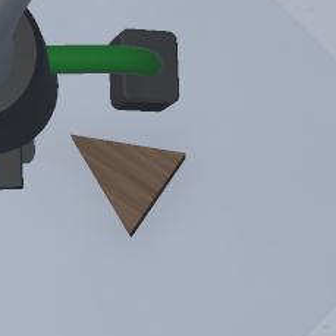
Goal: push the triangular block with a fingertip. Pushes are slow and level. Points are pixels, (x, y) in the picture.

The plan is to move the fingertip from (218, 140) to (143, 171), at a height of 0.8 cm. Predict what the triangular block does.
It slides along with almost no turn.

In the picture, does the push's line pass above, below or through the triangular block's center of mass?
Through it
